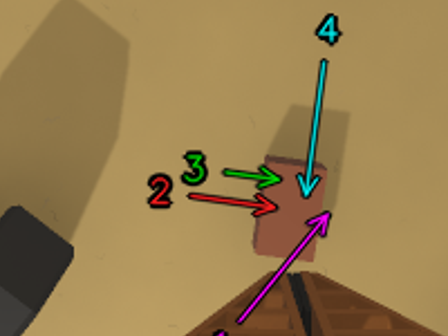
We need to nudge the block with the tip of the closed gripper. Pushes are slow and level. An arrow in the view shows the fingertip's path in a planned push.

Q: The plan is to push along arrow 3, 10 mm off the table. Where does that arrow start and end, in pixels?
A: From (225, 172) to (278, 179)

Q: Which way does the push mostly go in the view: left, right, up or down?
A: right

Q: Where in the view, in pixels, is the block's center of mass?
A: (288, 207)

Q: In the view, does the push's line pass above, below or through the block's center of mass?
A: Above it

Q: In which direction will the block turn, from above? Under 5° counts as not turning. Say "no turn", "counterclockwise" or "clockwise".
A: clockwise
